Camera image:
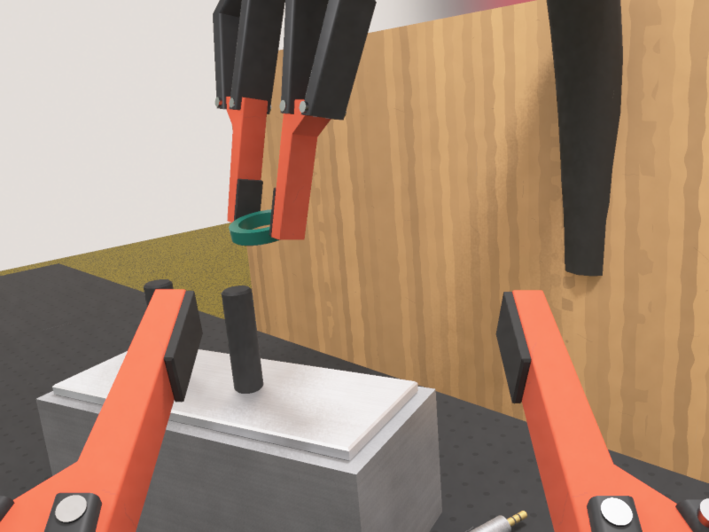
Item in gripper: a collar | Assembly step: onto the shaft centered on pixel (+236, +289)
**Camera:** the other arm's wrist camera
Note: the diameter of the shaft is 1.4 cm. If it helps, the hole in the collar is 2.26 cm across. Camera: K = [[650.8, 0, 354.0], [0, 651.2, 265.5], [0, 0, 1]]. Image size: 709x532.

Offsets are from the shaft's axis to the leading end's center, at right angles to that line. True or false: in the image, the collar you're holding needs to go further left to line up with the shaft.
True
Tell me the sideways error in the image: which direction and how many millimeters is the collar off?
Right, 16.2 mm
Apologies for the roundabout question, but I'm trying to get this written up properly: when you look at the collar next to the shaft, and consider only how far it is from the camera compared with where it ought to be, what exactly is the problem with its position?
It's too far from the camera
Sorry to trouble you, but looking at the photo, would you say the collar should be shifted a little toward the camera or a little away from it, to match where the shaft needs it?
toward
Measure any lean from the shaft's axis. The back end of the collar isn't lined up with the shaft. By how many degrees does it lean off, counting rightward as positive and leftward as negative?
-6°
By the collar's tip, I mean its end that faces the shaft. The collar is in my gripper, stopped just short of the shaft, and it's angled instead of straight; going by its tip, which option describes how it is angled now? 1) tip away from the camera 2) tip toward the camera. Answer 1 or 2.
1
